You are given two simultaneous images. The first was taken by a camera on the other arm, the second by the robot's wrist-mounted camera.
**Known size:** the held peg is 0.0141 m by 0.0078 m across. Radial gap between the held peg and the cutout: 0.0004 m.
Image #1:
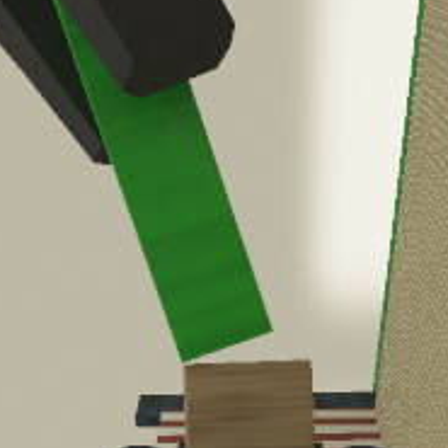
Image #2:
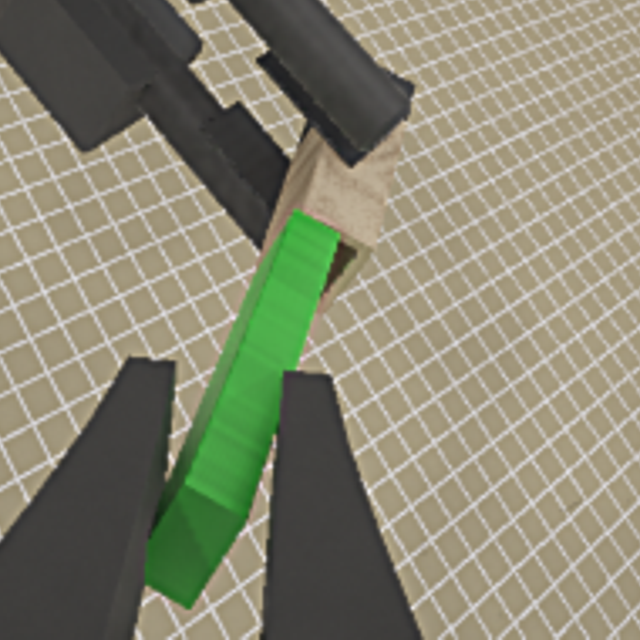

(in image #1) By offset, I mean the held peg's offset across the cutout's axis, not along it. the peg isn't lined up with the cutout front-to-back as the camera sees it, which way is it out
forward, toward the camera

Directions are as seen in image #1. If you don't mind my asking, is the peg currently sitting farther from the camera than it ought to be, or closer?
closer

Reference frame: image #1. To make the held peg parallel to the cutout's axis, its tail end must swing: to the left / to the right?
Right

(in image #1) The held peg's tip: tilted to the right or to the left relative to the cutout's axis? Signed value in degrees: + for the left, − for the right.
-17

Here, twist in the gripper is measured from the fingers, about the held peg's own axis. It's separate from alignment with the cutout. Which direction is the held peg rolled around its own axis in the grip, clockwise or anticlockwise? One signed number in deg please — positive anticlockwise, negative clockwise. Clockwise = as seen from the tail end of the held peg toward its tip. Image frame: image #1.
-23

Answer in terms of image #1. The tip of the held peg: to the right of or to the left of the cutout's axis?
Left

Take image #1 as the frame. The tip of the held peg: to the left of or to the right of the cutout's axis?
Left

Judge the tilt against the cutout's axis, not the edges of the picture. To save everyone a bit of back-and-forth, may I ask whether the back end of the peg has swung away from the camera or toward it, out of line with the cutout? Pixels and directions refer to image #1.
Toward

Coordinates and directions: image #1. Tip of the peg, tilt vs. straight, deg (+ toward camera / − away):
-7°

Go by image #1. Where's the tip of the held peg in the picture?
(225, 345)

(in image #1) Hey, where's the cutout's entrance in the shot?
(244, 362)

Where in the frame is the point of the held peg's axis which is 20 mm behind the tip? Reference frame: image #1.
(181, 217)

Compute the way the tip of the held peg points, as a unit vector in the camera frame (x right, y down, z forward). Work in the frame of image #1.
[0.32, 0.94, 0.10]

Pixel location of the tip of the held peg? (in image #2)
(295, 256)

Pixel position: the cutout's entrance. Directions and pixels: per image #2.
(312, 265)

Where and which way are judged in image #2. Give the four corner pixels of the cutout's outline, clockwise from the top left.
(307, 224), (358, 251), (316, 303), (267, 278)

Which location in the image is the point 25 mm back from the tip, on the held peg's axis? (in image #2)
(257, 359)

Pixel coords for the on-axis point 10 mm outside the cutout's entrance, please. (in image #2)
(296, 318)

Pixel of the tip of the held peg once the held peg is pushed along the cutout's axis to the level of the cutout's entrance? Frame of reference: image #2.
(300, 243)

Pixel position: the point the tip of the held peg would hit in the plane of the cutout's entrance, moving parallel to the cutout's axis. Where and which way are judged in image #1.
(226, 362)

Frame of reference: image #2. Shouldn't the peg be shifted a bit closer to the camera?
No

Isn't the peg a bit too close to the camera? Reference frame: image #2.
Yes
